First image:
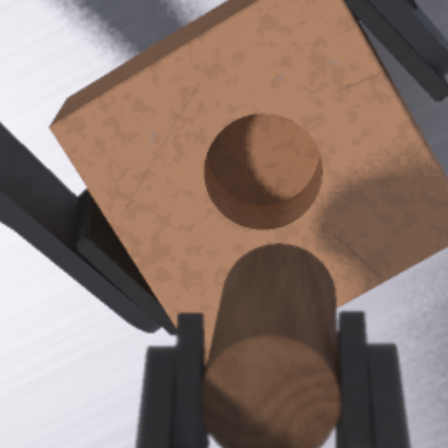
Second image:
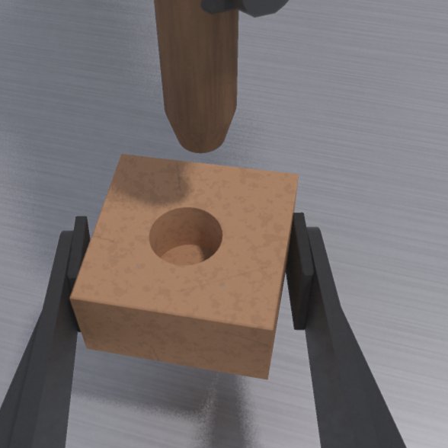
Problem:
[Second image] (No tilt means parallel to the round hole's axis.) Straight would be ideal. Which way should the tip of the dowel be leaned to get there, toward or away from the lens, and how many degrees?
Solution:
Toward the lens, 2°
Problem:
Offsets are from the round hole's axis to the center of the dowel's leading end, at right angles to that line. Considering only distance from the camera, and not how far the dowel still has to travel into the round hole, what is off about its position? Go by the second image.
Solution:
It is too far from the camera
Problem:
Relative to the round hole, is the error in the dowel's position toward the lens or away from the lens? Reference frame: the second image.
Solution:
Away from the lens
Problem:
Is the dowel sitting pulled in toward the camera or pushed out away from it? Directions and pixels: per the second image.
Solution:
Pushed out away from the camera, 6 mm.
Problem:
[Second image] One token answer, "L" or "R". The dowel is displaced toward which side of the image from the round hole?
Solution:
R
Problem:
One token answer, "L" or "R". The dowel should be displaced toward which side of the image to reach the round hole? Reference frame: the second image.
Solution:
L
